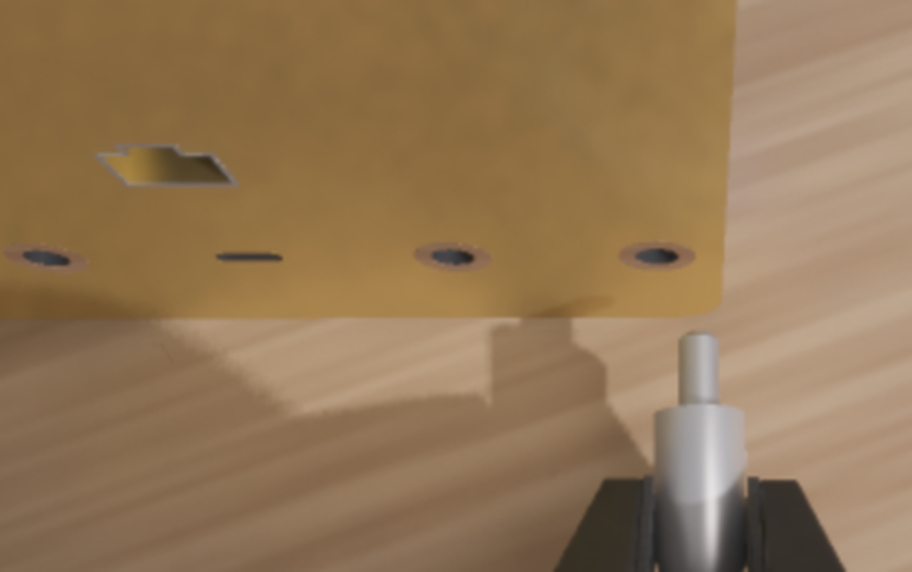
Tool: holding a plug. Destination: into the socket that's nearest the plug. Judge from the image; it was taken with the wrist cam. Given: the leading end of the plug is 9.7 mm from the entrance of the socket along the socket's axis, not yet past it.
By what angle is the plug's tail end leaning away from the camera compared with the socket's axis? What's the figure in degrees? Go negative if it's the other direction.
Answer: +2.8

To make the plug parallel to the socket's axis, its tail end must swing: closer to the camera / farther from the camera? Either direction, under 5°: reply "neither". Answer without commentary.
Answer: neither

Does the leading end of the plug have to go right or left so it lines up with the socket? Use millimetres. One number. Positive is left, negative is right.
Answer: +5.5

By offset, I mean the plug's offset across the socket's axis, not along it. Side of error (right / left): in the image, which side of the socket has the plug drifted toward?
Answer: Right

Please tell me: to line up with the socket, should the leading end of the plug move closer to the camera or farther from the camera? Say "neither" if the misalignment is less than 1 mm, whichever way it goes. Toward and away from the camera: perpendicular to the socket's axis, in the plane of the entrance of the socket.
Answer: closer

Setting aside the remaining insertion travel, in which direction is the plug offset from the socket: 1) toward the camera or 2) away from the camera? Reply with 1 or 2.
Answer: 2
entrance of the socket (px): (657, 256)
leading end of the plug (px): (698, 334)
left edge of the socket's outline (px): (635, 256)
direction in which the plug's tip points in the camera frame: [-0.01, -0.97, 0.24]
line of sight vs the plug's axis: 74.6°
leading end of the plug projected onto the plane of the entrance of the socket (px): (697, 267)
